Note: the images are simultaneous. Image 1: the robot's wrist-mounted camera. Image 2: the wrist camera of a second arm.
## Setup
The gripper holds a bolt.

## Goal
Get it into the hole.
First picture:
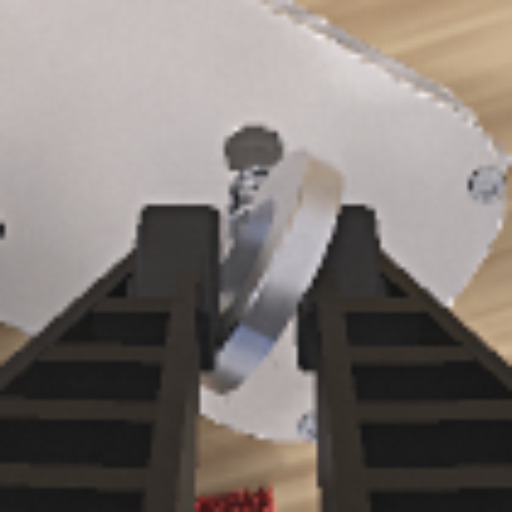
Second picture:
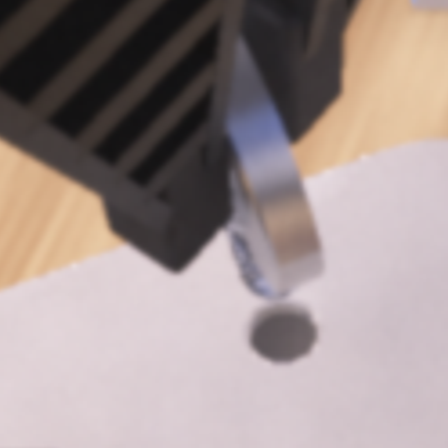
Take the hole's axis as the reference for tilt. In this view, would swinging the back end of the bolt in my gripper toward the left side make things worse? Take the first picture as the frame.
Yes

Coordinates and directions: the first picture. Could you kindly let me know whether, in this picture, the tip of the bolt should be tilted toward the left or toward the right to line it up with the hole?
The tip should be tilted toward the left.

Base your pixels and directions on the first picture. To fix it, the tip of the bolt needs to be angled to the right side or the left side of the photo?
It needs to be angled to the left side.

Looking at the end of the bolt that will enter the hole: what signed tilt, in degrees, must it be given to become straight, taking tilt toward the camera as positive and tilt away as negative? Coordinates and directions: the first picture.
2°
